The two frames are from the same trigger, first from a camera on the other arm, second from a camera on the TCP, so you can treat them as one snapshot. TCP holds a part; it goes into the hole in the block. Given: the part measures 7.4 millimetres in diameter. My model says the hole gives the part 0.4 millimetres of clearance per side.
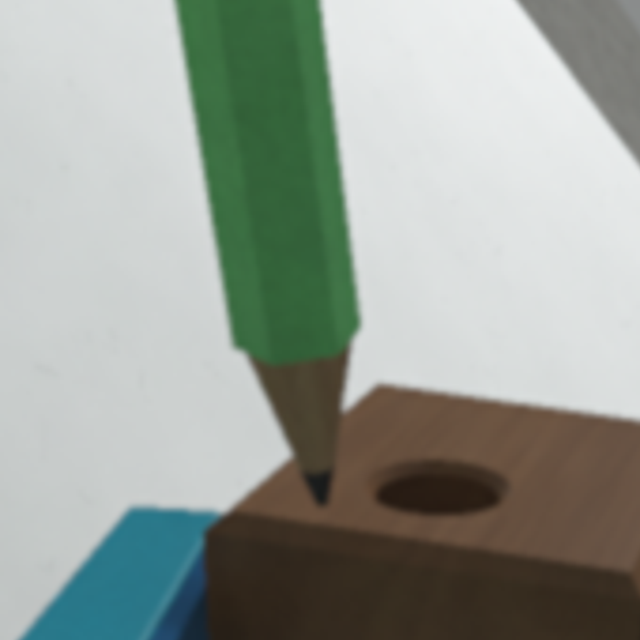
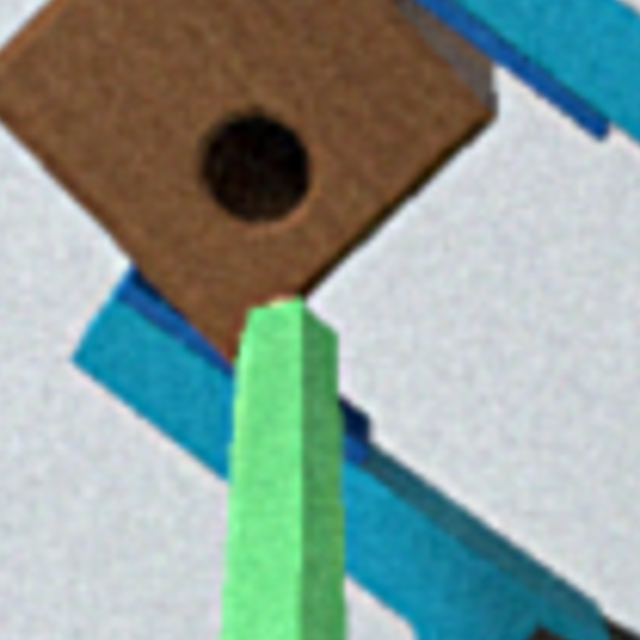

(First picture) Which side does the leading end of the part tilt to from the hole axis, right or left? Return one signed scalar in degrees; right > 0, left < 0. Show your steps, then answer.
Leading end at (322, 504)
20 mm back along its center line: (276, 192)
If it were straight, that would be at (321, 179)
The difference has a component of 42.7 px left
At about 18.38 px/mm, that's 42.7 / 18.38 = 2.3 mm
Its tail end leans asin(2.3 / 20) = 7° that way, so its leading end points right
Final answer: 7
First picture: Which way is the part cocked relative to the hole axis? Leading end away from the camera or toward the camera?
Away
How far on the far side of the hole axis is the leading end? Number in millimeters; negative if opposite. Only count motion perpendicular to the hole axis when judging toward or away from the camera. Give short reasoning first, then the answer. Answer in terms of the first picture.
Leading end at (322, 504), hole at (438, 486)
Gap along the axis ≈ 1.3 mm
Pushed straight in, it lands at (322, 524)
Its miss has a component of 38.4 px toward the camera
Scale that way ≈ 6.22 px/mm
Offset = 38.4 / 6.22 = 6.2 mm
Final answer: -6.2
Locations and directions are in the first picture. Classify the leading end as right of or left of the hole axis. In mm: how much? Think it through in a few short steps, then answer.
Leading end at (322, 504), hole at (438, 486)
Gap along the axis ≈ 1.3 mm
Pushed straight in, it lands at (322, 524)
Its miss has a component of 115.1 px left
Scale that way ≈ 16.0 px/mm
Offset = 115.1 / 16.0 = 7.2 mm
Final answer: Left, 7.2 mm
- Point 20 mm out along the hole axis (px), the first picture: (446, 184)
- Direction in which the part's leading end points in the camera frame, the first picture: [0.02, 0.86, 0.51]
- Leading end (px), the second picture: (288, 297)
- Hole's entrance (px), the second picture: (257, 171)
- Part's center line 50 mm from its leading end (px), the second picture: (284, 558)
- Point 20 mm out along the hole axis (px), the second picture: (233, 203)
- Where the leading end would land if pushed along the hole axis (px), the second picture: (289, 294)
